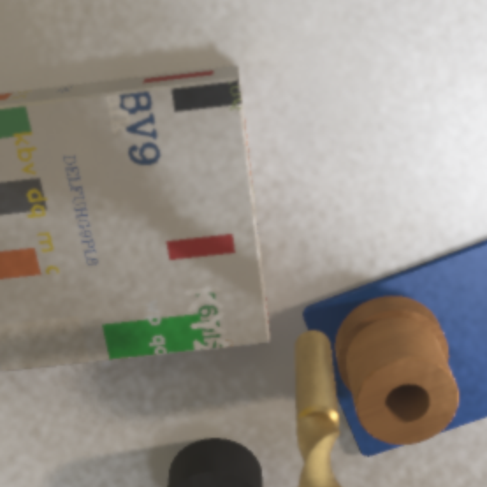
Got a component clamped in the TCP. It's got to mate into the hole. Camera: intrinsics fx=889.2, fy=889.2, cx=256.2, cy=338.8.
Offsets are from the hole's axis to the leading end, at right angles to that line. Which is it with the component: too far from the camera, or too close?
Too close to the camera, 22.4 mm.
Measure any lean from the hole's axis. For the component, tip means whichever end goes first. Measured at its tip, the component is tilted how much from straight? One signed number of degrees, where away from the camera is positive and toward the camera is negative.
+4.2°
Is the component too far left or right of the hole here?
left
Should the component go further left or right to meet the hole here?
right
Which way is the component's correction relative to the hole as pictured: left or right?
Right
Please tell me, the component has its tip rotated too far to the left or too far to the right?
Too far to the right.
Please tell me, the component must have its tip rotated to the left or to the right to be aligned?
To the left.
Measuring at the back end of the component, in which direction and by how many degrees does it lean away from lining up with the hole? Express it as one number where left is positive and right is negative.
+1.8°
